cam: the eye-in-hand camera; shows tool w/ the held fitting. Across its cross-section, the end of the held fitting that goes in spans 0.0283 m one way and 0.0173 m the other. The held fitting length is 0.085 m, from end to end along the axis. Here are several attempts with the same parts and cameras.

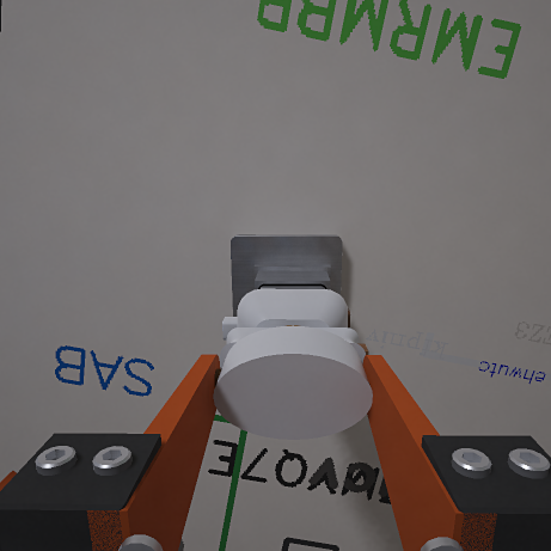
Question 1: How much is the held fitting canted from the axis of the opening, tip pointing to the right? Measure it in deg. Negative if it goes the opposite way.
0
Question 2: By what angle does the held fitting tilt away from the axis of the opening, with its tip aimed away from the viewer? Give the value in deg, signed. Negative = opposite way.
0
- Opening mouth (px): (292, 304)
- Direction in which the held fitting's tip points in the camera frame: [0.01, -0.28, 0.96]
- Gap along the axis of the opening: 0.1 mm

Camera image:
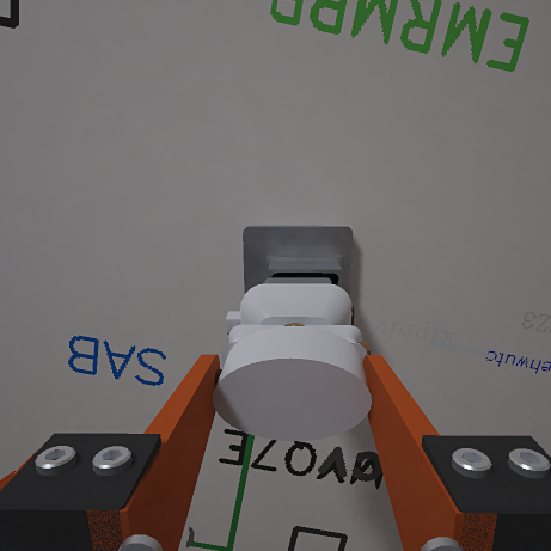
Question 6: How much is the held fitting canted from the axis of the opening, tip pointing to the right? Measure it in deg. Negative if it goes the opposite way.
+2
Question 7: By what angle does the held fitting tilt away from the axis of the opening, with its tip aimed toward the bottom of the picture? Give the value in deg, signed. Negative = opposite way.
-3
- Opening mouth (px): (304, 293)
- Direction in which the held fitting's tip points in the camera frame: [0.05, -0.33, 0.94]
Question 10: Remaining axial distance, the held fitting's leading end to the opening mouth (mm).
Hard to tell from nearly end-on: probably 0 to 20 mm. A side view would settle it.

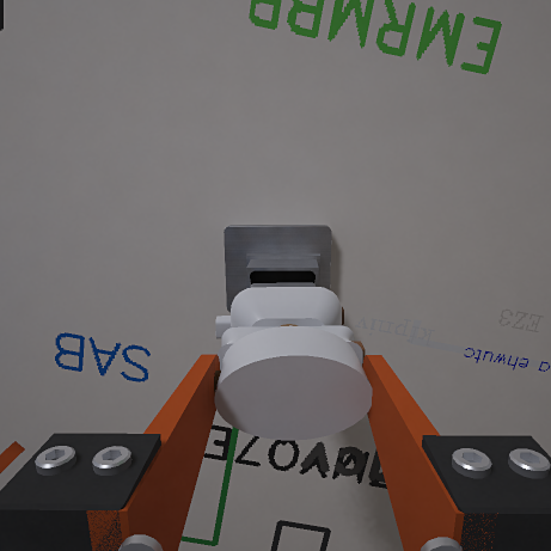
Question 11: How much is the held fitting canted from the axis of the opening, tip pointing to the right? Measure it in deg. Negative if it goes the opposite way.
-3
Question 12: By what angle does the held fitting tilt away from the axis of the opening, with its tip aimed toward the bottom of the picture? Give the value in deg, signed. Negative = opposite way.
-1
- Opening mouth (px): (282, 291)
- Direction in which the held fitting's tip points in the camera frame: [-0.04, -0.30, 0.95]
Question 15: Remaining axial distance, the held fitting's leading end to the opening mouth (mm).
Hard to tell from nearly end-on: probably 4 to 26 mm. A side view would settle it.
